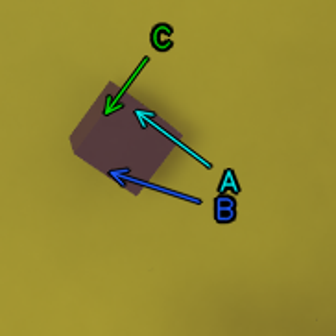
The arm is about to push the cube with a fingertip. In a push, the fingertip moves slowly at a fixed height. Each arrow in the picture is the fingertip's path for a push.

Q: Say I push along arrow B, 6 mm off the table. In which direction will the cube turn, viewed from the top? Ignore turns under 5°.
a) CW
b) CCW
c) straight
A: a

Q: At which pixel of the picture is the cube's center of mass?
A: [123, 135]

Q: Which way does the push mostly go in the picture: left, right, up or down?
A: left

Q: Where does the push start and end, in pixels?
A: From [199, 201] to [111, 172]
